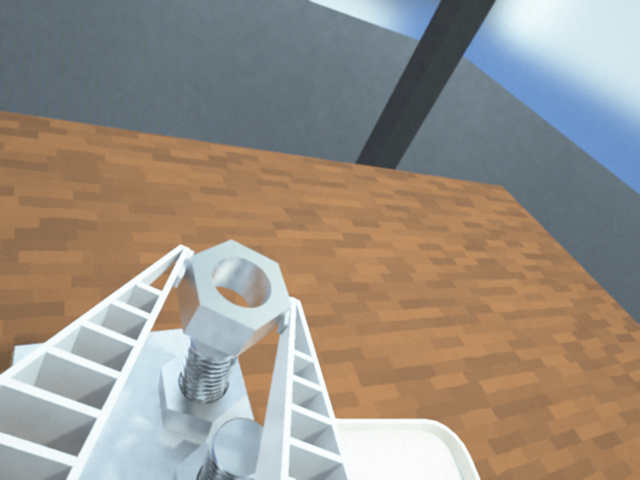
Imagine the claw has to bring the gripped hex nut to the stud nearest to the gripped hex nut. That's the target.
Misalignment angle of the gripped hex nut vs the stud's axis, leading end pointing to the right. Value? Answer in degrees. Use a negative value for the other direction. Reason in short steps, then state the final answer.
Leading end at (224,310)
10 mm back along its center line: (234,293)
If it were straight, that would be at (229,292)
The difference has a component of 5.5 px to the right
At about 2.99 px/mm, that's 5.5 / 2.99 = 1.8 mm
Its rear end leans asin(1.8 / 10) = 10° that way, so its leading end points to the left
Answer: -10
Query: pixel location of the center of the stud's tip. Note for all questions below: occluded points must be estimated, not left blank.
(216,337)
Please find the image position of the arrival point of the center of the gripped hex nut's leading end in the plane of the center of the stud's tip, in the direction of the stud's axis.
(216,337)
